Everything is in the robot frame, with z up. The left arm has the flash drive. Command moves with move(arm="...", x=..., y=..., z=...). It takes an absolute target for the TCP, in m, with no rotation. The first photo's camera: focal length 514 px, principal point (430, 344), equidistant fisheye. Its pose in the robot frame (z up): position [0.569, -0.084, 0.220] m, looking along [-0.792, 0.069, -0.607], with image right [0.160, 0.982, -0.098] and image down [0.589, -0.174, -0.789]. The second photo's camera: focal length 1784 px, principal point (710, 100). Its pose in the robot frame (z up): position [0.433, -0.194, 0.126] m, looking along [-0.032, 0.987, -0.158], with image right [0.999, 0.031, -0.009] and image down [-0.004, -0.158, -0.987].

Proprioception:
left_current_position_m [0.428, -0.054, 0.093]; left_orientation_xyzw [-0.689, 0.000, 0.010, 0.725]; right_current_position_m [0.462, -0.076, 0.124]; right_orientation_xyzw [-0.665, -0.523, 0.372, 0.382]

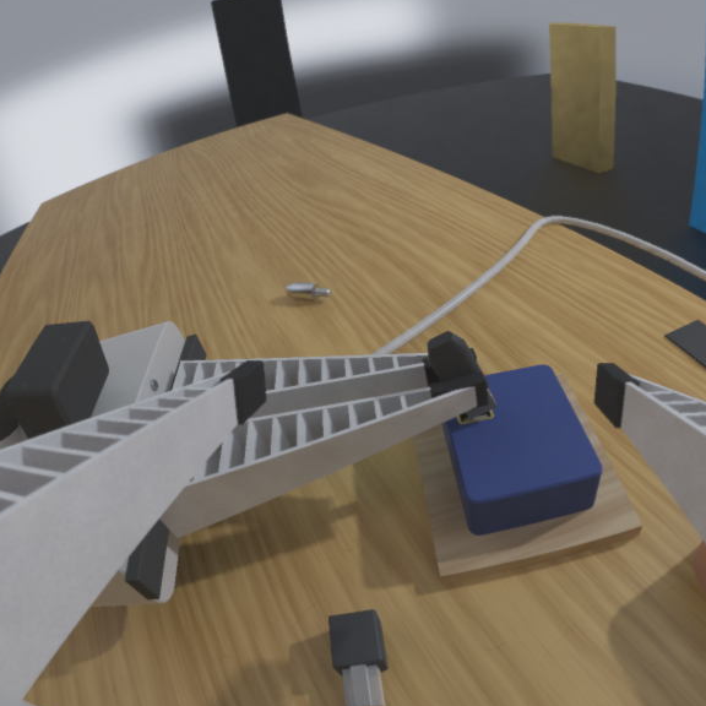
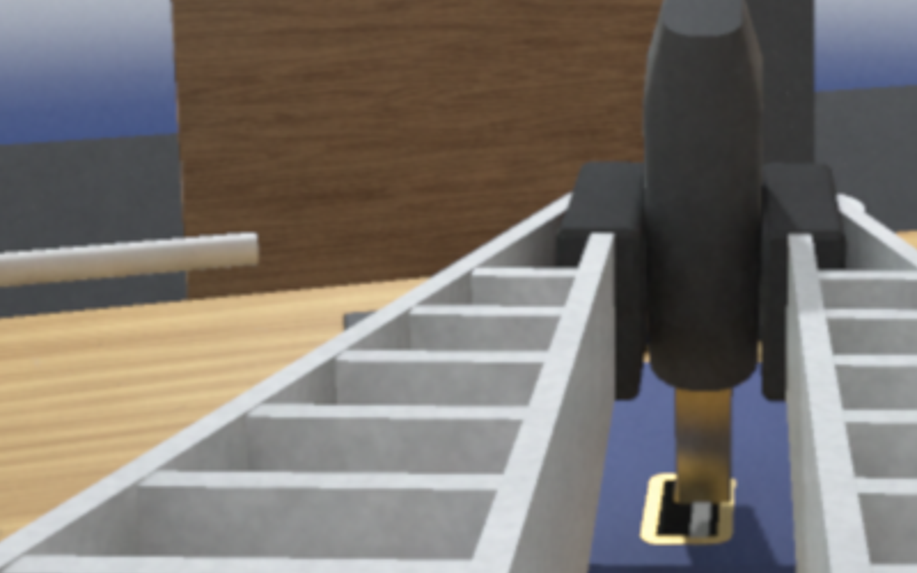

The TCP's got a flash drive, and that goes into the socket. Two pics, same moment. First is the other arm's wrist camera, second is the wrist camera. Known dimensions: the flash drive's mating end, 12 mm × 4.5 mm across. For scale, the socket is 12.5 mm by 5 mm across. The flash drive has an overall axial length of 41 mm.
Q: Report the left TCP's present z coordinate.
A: 0.093

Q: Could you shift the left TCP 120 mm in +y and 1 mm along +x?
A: move(arm="left", x=0.429, y=0.066, z=0.093)

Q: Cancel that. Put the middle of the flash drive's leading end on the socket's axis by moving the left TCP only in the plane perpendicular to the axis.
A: move(arm="left", x=0.427, y=-0.057, z=0.093)
